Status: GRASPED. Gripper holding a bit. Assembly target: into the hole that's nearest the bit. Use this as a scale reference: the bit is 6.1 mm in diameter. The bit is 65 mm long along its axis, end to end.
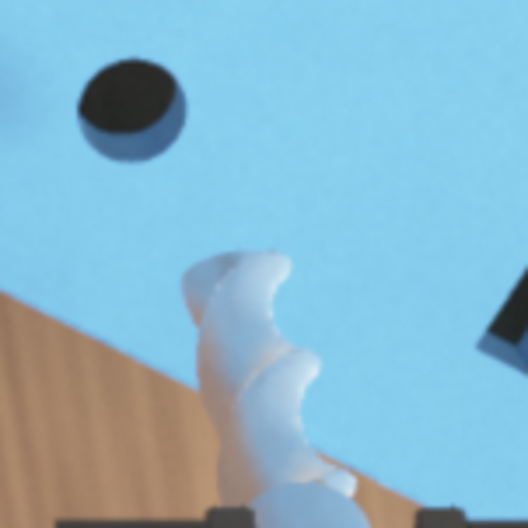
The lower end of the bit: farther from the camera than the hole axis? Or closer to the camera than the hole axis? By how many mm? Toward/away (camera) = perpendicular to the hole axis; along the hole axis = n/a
6 mm farther
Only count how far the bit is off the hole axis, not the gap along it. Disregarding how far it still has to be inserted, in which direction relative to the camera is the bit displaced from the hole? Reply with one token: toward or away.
away
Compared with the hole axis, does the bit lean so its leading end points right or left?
Right
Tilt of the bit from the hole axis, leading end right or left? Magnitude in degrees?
2° right
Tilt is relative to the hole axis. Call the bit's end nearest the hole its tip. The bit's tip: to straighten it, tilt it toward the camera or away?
Toward, by 4°.
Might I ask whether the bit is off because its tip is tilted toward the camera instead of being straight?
No
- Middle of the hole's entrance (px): [132, 111]
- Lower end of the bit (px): [235, 274]
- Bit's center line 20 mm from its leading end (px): [267, 408]
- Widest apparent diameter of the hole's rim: 111 px
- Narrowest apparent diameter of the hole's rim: 104 px
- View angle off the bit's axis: 19°
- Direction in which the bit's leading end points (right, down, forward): [0.00, -0.28, 0.96]
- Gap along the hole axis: 15 mm
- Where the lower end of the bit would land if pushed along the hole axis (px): [201, 183]
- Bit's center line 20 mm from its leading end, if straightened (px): [291, 426]
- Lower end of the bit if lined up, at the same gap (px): [160, 197]
